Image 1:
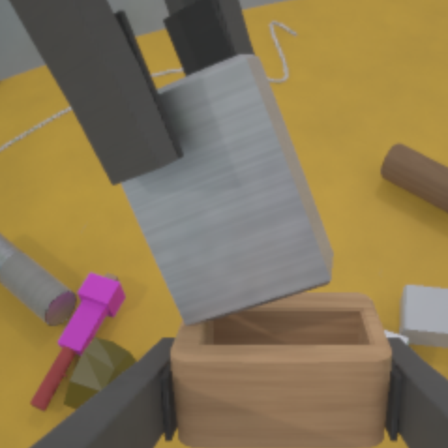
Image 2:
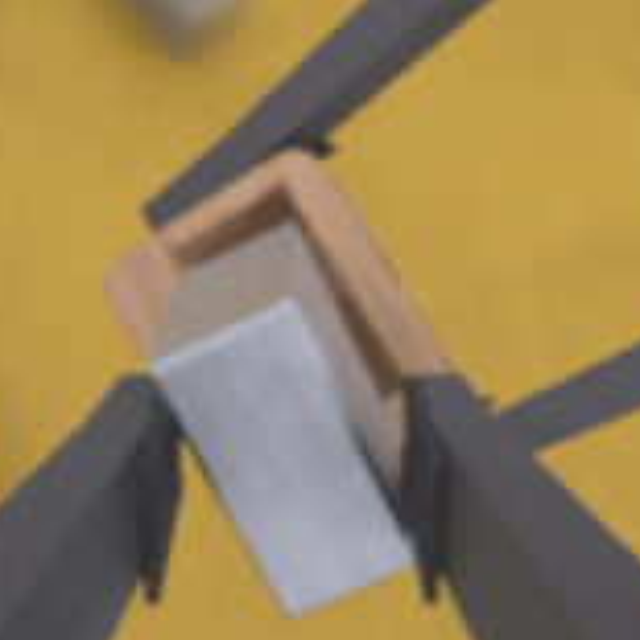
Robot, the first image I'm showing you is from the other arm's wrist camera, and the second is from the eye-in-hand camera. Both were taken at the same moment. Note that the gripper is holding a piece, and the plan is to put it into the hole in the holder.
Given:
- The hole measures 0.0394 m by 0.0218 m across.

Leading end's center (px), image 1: (263,292)
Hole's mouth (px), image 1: (286,324)
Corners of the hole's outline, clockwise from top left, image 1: (212,308), (360,308), (371,343), (202,343)
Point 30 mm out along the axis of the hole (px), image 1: (287,206)
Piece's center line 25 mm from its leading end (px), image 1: (224,198)
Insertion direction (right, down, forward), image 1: [0.00, 0.93, 0.37]
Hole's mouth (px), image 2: (285,318)
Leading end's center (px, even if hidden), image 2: (289,349)
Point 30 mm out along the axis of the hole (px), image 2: (243,305)
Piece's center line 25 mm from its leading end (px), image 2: (289,397)
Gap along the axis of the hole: 8 mm
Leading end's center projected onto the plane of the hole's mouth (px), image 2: (299,351)
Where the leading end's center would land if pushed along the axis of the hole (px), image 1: (263,323)
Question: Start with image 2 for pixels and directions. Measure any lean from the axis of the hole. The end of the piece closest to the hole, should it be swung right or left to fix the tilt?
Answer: It should be swung right.
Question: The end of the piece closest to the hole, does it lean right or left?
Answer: It leans left.
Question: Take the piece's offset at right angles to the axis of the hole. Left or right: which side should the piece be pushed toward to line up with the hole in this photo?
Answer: left
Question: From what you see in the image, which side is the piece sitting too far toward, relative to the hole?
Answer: The right
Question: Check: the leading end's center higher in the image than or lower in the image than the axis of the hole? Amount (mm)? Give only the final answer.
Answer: 5 mm lower
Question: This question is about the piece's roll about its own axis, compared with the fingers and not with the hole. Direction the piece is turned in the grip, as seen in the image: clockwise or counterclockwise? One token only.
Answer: counterclockwise
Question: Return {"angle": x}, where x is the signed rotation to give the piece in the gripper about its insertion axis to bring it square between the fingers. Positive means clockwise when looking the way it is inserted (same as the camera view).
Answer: {"angle": 26}
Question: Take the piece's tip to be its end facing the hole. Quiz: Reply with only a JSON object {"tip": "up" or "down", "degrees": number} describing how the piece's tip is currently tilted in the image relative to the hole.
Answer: {"tip": "up", "degrees": 18}
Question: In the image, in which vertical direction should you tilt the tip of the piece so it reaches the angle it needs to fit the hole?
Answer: Down
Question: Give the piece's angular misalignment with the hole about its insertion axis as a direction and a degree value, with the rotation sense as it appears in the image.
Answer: clockwise 7 deg
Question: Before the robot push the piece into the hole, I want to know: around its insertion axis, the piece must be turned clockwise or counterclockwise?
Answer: Counterclockwise
